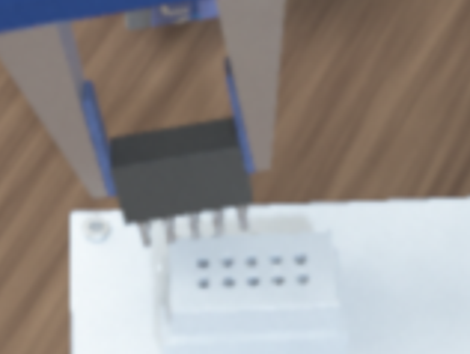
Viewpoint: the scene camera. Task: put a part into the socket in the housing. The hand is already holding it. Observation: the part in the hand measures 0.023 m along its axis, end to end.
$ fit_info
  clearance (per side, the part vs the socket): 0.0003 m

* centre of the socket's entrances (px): x=252, y=270
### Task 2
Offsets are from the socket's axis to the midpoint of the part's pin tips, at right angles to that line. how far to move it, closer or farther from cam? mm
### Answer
closer, 5.2 mm
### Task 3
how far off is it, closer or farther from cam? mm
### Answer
farther, 5.2 mm
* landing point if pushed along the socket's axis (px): x=196, y=249
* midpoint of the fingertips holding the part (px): x=181, y=174
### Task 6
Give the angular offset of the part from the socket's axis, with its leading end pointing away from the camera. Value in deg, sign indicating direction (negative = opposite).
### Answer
-13
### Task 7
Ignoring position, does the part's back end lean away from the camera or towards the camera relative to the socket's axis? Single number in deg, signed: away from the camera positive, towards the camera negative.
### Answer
13
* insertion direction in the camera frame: [-0.01, 0.65, 0.76]
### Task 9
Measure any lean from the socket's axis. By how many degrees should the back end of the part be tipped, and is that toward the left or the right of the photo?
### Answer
11°, toward the right.
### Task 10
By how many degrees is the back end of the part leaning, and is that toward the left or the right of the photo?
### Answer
11°, toward the left.
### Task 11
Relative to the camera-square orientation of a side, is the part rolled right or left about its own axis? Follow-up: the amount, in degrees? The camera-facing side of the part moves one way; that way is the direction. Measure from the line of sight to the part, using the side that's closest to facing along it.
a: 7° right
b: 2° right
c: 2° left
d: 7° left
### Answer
d
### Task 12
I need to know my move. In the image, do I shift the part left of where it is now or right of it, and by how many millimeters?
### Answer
Right of it, 11.7 mm
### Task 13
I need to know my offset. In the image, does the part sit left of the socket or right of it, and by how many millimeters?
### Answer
Left of it, 11.7 mm
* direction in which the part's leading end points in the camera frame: [0.18, 0.80, 0.58]
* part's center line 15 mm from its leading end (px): x=181, y=172
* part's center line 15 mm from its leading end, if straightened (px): x=195, y=183
